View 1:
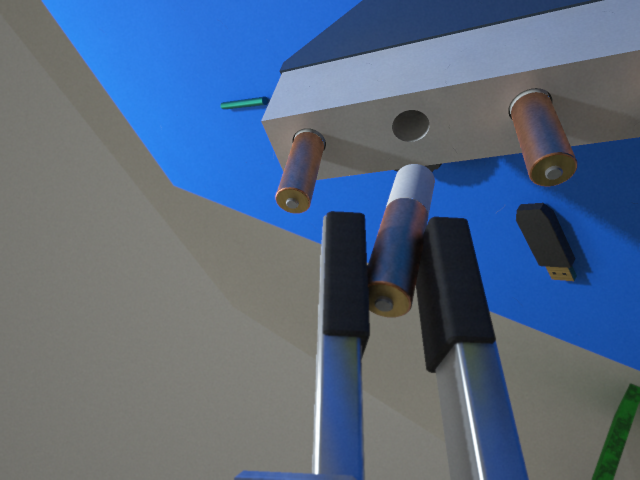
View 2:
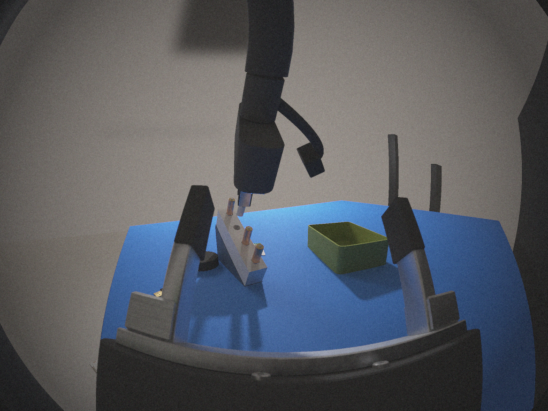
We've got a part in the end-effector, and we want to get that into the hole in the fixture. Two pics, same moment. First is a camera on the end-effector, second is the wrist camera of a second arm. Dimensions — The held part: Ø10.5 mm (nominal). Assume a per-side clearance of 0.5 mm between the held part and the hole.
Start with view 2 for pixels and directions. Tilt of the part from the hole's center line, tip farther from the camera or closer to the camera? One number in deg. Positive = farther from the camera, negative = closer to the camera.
-10

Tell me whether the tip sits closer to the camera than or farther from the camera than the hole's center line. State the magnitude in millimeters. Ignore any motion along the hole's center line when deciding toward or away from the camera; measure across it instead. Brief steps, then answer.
View 2: tip at (239, 215), hole at (236, 227)
View 1: tip at (415, 180), hole at (410, 126)
Let g be the gap along the axis, d the offset away from view 2's camera, and s the offset to the right in view 2
s ≈ 0.3 mm
In view 2 it looks 18.6 mm out along the axis: 0.75 g + 0.66 d = 18.6
In view 1 it looks 1.2 mm across the axis (right is positive): -0.93 d + 0.37 s = 1.2
Solving: g = 25.8 mm, d = -1.2 mm
Answer: Closer, 1.2 mm

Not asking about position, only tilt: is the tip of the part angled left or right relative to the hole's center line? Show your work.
Tip at (239, 215)
10 mm back along its center line: (241, 209)
If it were straight, that would be at (240, 209)
The difference has a component of 0.5 px right
At about 0.7 px/mm, that's 0.5 / 0.7 = 0.7 mm
Its rear end leans asin(0.7 / 10) = 4° that way, so its tip points left
Answer: Left

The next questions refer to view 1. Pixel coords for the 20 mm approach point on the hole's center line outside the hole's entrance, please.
(410, 166)

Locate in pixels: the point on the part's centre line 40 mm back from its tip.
(388, 286)

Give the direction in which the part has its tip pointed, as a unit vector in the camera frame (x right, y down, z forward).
[0.30, -0.64, 0.71]

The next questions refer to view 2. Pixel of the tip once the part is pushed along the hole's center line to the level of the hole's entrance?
(236, 228)

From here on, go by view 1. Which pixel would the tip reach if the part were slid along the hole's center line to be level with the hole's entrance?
(414, 126)
